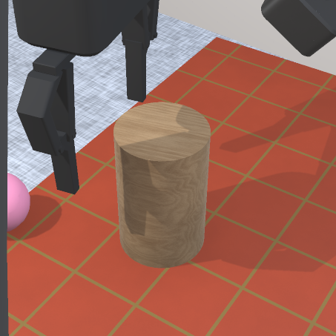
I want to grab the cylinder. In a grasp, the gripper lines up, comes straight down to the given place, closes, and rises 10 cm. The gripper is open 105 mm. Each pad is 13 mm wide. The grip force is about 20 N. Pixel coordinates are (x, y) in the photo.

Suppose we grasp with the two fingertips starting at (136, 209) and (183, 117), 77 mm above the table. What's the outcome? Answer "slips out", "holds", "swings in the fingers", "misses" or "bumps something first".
holds
